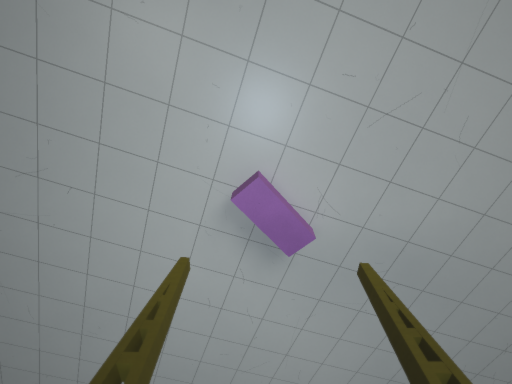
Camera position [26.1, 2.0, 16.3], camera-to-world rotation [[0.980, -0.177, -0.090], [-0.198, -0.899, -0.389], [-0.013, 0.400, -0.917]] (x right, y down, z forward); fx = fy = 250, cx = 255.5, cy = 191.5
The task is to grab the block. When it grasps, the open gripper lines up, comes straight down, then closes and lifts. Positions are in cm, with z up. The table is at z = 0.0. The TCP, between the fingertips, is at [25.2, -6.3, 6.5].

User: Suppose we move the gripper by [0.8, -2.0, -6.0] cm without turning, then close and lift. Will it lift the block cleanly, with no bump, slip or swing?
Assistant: Yes
